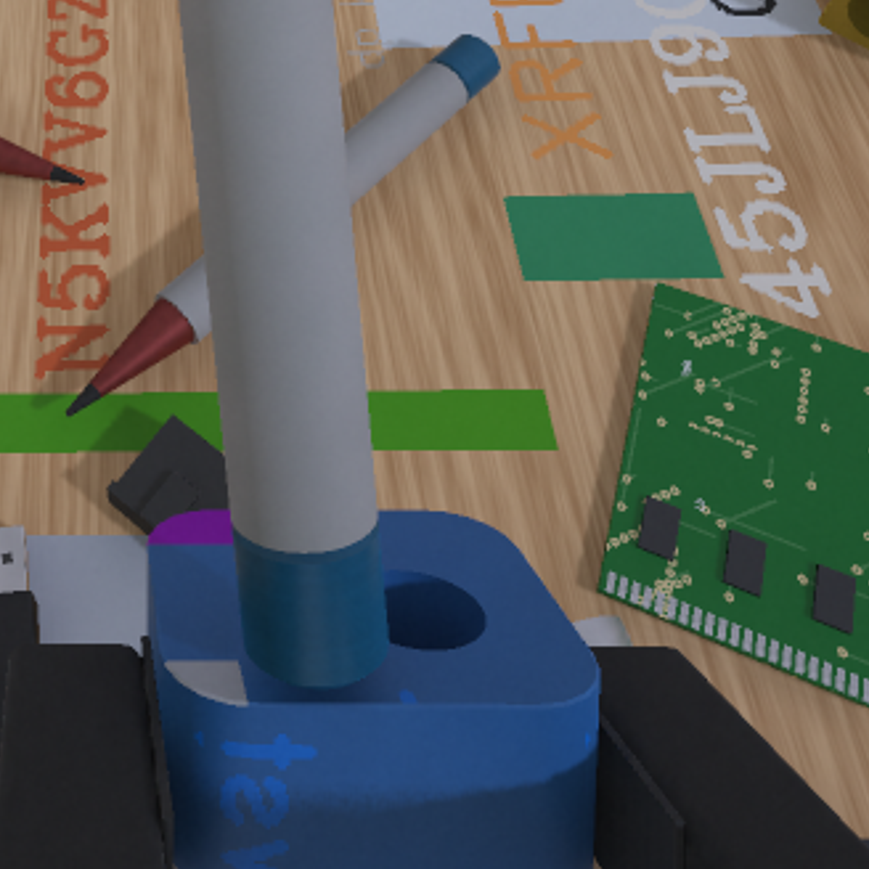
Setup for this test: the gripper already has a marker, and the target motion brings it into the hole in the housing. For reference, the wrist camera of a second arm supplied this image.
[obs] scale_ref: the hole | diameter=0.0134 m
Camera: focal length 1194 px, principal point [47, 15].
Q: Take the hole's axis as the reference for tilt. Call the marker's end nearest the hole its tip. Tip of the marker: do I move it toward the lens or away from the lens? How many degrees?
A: Toward the lens, 2.5°
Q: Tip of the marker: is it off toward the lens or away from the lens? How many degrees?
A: Away from the lens, 2.5°
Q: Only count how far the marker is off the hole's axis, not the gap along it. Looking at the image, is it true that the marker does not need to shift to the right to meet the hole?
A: No
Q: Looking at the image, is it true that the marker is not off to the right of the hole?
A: Yes
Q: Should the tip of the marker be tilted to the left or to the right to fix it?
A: The tip should be tilted to the left.
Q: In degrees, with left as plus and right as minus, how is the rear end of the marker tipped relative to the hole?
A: +5.6°
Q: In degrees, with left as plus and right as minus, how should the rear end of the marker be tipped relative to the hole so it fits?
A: -5.6°
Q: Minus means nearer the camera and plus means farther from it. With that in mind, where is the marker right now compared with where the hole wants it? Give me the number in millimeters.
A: -12.1 mm
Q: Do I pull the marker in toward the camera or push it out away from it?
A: Push it out away from the camera, 12.1 mm.
